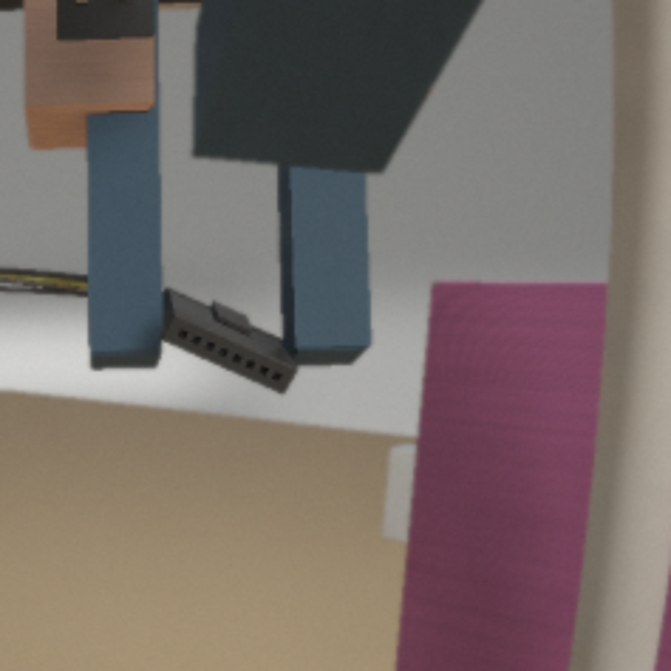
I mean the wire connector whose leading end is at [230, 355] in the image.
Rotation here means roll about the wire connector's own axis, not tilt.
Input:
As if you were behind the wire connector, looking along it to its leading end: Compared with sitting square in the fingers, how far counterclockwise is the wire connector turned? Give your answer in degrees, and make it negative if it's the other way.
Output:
25
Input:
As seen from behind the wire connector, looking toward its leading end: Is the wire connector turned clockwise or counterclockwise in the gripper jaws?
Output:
counterclockwise
